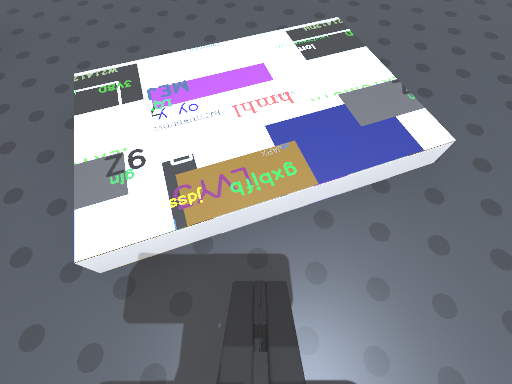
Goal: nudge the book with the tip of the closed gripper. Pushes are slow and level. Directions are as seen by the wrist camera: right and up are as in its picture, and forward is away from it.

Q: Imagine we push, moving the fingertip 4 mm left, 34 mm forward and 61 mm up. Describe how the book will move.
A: It slides along with almost no turn.
